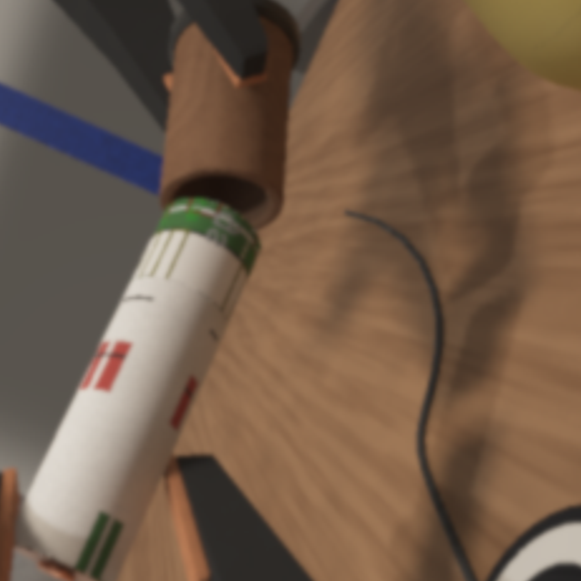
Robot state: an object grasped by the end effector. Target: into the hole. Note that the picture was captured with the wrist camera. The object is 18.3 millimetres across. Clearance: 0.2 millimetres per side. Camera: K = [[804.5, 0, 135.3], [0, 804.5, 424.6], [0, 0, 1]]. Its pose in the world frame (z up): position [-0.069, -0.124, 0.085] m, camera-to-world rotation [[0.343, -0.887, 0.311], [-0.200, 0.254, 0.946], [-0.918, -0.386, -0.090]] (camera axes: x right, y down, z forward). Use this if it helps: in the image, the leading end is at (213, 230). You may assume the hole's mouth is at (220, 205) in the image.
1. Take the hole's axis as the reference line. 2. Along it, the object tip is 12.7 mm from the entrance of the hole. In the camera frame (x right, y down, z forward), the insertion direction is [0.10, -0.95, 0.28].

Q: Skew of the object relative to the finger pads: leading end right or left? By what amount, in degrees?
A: Right, 29°

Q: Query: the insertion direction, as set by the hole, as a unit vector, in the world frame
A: [0.97, 0.00, 0.25]

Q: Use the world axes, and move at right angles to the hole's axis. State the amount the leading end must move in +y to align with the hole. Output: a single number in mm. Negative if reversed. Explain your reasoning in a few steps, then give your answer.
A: Move right ≈ 0.9 mm, along [0.24, -0.25, -0.94]
Move away from the camera ≈ 12.1 mm, along [0.06, 0.97, -0.24]
y: 0.9 × -0.25 + 12.1 × 0.97 = 11.5 mm
Answer: 11.5

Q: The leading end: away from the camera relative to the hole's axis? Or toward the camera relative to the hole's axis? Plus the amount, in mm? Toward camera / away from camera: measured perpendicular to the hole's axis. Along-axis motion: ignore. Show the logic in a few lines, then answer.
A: Leading end at (213, 230), hole at (220, 205)
Gap along the axis ≈ 12.7 mm
Pushed straight in, it lands at (218, 169)
Its miss has a component of 36.3 px toward the camera
Scale that way ≈ 3.0 px/mm
Offset = 36.3 / 3.0 = 12.1 mm
Answer: Toward, 12.1 mm

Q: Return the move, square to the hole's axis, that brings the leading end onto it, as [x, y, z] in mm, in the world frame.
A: [1.0, 11.5, -3.8]

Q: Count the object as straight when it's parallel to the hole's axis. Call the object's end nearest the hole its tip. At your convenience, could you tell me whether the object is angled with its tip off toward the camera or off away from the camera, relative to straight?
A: Away

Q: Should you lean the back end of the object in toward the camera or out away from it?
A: away

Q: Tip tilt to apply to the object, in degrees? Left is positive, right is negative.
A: +17°

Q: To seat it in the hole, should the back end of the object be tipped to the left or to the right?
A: right

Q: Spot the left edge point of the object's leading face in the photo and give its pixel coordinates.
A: (166, 214)

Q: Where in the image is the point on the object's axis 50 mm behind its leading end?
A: (97, 481)

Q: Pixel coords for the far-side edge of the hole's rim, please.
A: (218, 230)

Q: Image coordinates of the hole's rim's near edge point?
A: (223, 178)

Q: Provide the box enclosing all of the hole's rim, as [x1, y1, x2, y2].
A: [173, 177, 268, 230]

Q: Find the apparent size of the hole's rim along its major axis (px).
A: 95 px

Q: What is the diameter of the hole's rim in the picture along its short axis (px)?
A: 52 px

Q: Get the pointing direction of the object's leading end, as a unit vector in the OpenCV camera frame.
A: [0.40, -0.87, 0.28]

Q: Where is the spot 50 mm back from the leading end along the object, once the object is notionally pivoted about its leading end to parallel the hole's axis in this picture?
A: (189, 507)

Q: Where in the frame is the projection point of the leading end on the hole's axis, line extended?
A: (215, 263)
